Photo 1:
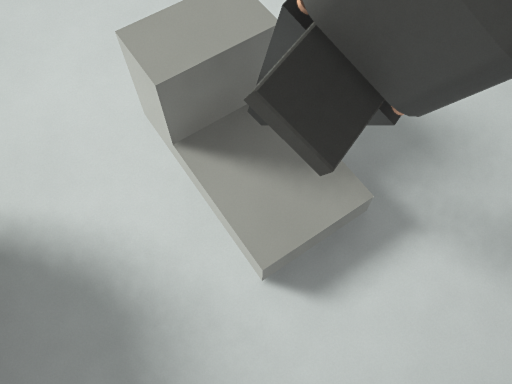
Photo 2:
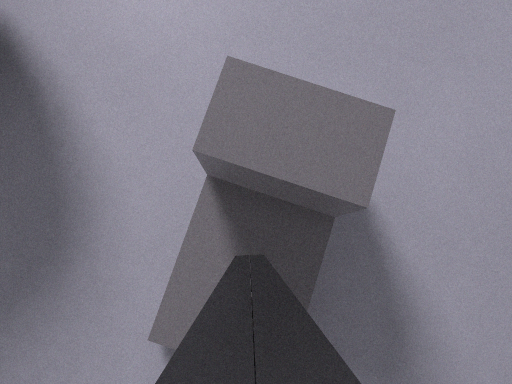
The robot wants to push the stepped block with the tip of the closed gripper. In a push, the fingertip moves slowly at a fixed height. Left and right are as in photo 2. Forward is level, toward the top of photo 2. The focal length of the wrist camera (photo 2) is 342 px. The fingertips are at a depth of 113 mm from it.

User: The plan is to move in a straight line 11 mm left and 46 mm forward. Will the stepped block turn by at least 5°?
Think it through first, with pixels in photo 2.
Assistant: The push goes from (249, 263) to (219, 127).
In photo 2, it goes mostly up.
The center of mass is at (270, 198). Projected to the push's height, it's at (275, 188).
The push's line passes left of the center of mass.
Pushing up, left of the center of mass, turns it clockwise.
Answer: Yes.

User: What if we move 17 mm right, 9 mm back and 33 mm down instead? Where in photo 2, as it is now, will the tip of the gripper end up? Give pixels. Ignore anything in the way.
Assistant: (290, 279)

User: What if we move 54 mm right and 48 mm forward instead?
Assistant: (402, 123)
